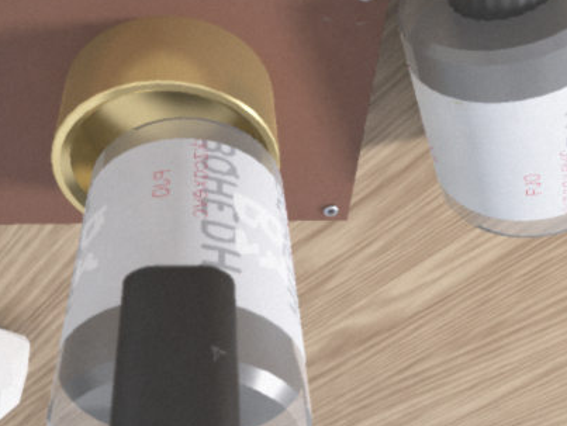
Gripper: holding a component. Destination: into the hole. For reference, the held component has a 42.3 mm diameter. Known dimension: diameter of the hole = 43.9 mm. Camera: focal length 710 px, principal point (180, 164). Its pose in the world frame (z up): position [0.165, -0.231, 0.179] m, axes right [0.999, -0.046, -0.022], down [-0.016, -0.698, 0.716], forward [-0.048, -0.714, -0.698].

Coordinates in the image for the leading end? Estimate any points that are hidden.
(186, 188)
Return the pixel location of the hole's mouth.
(165, 170)
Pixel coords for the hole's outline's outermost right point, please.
(261, 174)
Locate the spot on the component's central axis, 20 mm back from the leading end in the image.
(184, 255)
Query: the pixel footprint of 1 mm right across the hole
4.4
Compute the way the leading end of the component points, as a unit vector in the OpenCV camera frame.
[0.03, -0.65, 0.76]
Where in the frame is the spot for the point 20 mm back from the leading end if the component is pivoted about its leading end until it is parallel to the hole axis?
(184, 261)
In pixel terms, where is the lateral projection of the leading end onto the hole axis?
(164, 187)
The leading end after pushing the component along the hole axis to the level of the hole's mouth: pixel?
(186, 171)
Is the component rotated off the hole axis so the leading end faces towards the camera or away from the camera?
away
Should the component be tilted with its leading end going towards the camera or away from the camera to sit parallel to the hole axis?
towards
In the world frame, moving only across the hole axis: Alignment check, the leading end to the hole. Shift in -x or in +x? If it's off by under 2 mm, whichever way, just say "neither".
-x
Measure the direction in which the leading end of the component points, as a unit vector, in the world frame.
[0.00, -0.10, -1.00]
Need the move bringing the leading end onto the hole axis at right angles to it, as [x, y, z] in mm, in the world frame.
[-4.8, 0.3, 0.0]
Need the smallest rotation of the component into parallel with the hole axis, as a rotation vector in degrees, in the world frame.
[6, 0, 0]
